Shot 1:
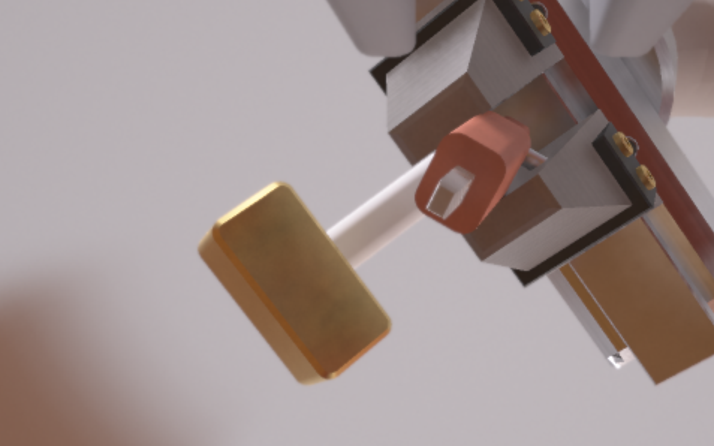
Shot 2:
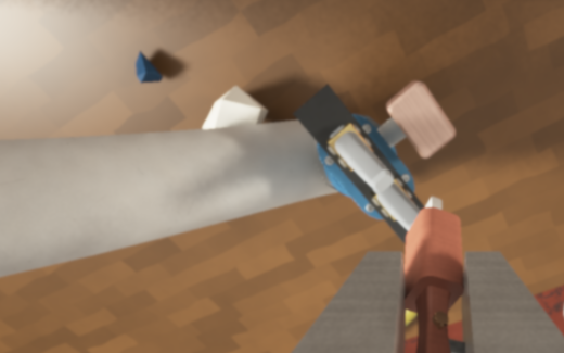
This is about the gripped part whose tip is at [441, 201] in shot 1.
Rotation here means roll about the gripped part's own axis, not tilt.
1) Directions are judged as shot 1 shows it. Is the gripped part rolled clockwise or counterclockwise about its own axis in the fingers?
Counterclockwise
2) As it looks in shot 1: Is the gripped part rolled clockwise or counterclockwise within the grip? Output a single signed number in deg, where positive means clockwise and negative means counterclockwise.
-26
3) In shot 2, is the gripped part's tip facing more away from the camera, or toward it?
Away
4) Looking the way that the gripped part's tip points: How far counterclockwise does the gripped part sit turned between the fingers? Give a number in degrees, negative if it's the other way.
-26
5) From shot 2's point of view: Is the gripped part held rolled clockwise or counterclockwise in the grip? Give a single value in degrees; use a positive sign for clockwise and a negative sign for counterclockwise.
26
